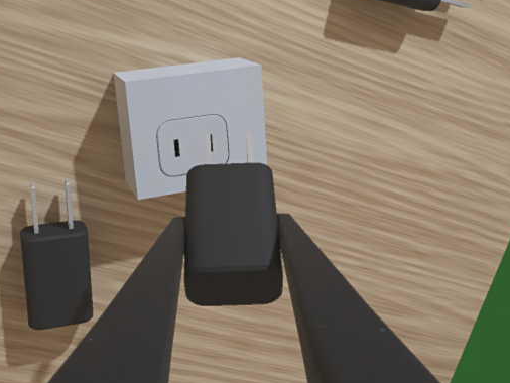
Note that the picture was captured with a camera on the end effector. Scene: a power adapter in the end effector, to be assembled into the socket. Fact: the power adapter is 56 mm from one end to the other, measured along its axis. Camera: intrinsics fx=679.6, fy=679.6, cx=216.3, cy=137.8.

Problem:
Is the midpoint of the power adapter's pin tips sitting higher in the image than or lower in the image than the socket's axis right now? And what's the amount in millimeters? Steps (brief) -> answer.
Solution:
Tip at (228, 138), socket at (193, 145)
Gap along the axis ≈ 40.5 mm
Pushed straight in, it lands at (193, 115)
Its miss has a component of 30.6 px up in the image
Scale that way ≈ 2.65 px/mm
Offset = 30.6 / 2.65 = 11.5 mm
Answer: higher, 11.5 mm
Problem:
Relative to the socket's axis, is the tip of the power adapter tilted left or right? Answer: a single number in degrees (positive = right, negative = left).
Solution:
14
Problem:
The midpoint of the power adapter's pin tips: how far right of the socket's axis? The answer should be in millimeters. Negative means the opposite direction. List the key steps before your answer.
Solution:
Tip at (228, 138), socket at (193, 145)
Gap along the axis ≈ 40.5 mm
Pushed straight in, it lands at (193, 115)
Its miss has a component of 0.1 px left
Scale that way ≈ 2.62 px/mm
Offset = 0.1 / 2.62 = 0.0 mm
Answer: 0.0
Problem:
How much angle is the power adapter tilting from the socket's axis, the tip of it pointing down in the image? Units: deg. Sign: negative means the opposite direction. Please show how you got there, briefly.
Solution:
Tip at (228, 138)
50 mm back along its center line: (233, 270)
If it were straight, that would be at (293, 183)
The difference has a component of 93.6 px down in the image
At about 3.77 px/mm, that's 93.6 / 3.77 = 24.8 mm
Its back end leans asin(24.8 / 50) = 30° that way, so its tip points up in the image
Answer: -30
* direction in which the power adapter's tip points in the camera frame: [-0.01, -0.68, 0.73]
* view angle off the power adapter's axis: 43°
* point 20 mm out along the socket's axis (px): (209, 158)
